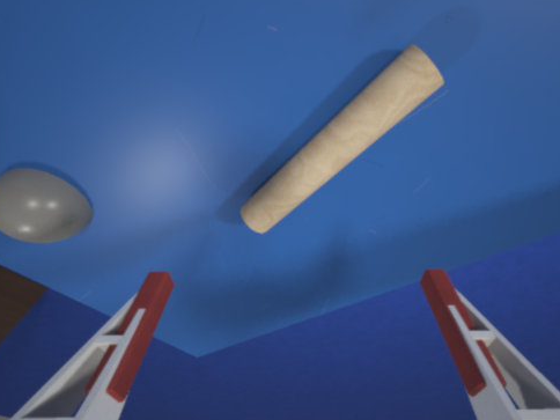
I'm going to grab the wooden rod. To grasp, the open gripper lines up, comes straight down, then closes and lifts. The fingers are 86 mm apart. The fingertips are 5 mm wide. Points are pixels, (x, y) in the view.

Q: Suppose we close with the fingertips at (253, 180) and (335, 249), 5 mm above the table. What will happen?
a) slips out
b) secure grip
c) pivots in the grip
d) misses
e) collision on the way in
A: b
